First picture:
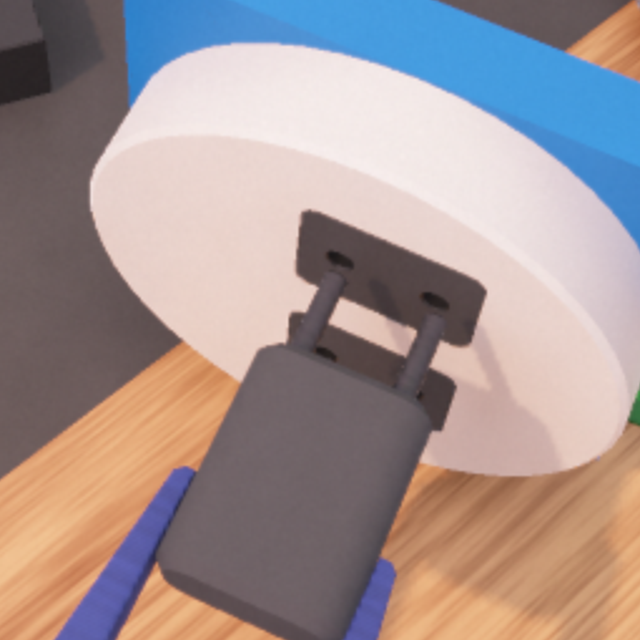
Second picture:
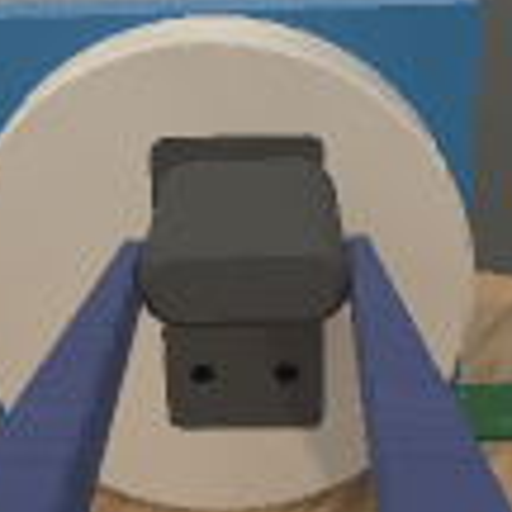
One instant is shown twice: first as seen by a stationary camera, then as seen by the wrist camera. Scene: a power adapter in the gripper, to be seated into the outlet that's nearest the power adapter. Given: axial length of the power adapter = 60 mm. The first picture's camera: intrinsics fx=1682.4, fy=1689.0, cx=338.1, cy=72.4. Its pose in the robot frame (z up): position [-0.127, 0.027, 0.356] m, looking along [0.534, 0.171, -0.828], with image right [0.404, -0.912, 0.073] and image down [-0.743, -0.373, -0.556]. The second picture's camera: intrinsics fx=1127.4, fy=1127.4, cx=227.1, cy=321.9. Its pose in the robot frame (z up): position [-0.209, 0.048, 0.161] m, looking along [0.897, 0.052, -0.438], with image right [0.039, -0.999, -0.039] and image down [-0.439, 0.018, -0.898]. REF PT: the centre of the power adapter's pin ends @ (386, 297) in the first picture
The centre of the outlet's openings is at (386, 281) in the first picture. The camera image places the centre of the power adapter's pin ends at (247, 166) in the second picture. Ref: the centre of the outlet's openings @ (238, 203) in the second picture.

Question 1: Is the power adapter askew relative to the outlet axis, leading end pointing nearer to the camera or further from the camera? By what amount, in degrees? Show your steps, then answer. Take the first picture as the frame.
If it were straight, the power adapter would be seen about 64° from end-on
It's seen about 63° from end-on
Its tail end leans 64 - 63 = 1° nearer to the camera, so its leading end points further from the camera
Answer: further, 1 degree
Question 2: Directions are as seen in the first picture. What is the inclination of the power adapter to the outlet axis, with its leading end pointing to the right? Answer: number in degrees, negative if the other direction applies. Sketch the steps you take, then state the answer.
Leading end at (386, 297)
50 mm back along its center line: (268, 554)
If it were straight, that would be at (264, 553)
The difference has a component of 4.2 px to the right
At about 6.3 px/mm, that's 4.2 / 6.3 = 0.7 mm
Its tail end leans asin(0.7 / 50) = 1° that way, so its leading end points to the left
Answer: -1
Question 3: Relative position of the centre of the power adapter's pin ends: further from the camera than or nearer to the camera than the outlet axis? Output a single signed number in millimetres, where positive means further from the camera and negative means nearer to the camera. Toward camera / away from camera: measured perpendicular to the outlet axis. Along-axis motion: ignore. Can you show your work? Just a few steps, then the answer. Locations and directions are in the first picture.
The first picture: leading end at (386, 297), outlet at (386, 281)
The second picture: leading end at (247, 166), outlet at (238, 203)
Let g be the gap along the axis, d the offset away from the first picture's camera, and s the offset to the right in the first picture
s ≈ 1.2 mm
In the first picture it looks 2.5 mm out along the axis: 0.89 g + 0.45 d = 2.5
In the second picture it looks -7.4 mm out along the axis: 0.34 g + 0.94 d - 0.01 s = -7.4
Solving: g = 8.3 mm, d = -10.9 mm
Answer: -10.9
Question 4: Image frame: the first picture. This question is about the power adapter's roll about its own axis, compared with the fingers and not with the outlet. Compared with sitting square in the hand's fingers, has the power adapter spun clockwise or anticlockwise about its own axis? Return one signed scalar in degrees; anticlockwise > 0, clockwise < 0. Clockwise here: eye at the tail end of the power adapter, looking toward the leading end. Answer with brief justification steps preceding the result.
Across its leading end, its midline runs from (326, 272) to (447, 323)
Square in the fingers, that would run from (326, 272) to (447, 323)
So it's rolled about 0°
Answer: 0
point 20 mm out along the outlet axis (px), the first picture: (343, 372)
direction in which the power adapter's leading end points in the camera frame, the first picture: [0.39, -0.75, 0.54]
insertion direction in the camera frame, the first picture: [0.40, -0.74, 0.53]
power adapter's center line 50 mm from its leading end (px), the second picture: (244, 264)
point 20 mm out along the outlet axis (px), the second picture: (235, 238)
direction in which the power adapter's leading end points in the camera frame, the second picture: [0.02, -0.44, 0.90]
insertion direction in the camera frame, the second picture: [0.04, -0.44, 0.90]
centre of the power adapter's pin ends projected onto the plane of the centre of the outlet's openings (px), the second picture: (248, 153)
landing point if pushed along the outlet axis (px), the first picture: (404, 258)
